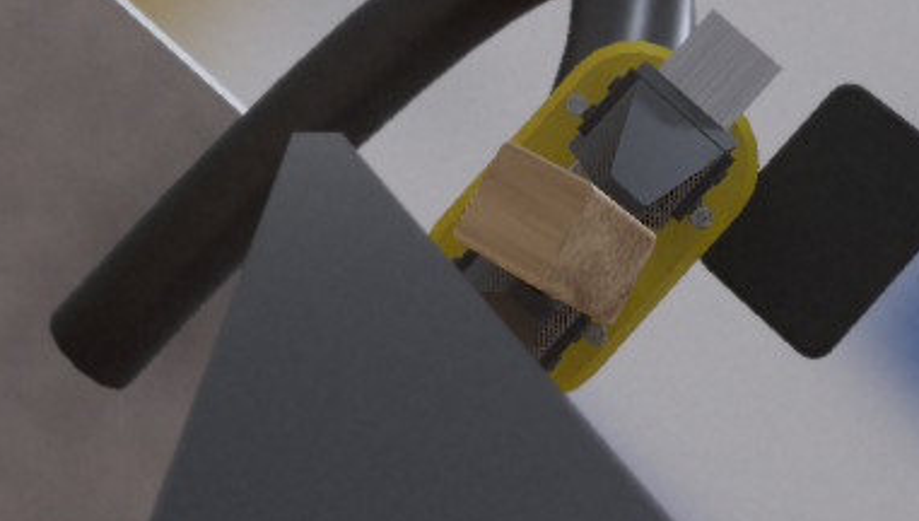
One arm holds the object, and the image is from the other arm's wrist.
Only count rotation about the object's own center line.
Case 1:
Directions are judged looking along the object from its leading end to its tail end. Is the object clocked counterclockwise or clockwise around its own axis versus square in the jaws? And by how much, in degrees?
15 degrees counterclockwise

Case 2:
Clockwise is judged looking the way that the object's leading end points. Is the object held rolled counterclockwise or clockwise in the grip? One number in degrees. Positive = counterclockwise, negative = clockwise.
-15

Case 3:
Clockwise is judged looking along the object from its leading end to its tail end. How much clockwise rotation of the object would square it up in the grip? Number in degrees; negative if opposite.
15

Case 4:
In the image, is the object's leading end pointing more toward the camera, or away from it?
Toward

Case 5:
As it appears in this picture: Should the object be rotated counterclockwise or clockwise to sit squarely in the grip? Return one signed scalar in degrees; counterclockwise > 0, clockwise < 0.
-15
